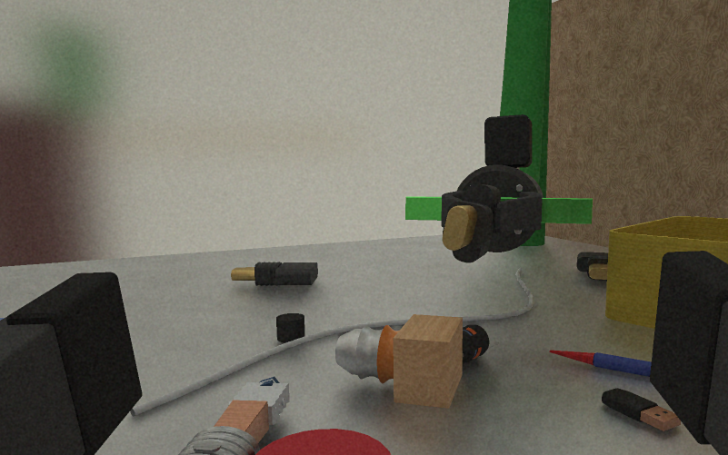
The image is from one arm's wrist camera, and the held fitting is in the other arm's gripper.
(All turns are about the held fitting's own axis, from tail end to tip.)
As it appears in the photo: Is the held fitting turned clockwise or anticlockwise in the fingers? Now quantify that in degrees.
clockwise, 12 degrees

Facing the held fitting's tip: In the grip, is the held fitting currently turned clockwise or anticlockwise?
clockwise

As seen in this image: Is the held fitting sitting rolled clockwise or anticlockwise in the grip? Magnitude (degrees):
clockwise, 12 degrees

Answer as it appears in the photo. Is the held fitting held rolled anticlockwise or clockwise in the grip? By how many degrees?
clockwise, 12 degrees
